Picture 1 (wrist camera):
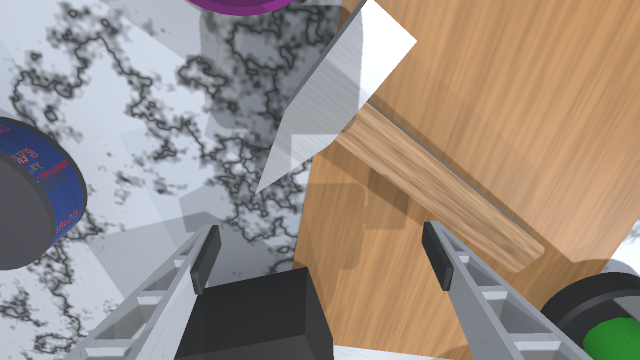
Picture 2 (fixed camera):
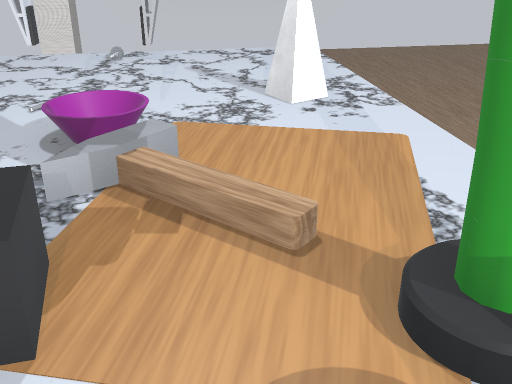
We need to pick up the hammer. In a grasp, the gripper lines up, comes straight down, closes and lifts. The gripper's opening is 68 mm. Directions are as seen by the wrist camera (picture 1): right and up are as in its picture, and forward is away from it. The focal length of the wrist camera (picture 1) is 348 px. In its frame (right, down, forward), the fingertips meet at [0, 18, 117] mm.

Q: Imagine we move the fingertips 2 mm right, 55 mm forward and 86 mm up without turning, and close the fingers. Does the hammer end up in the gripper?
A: No.
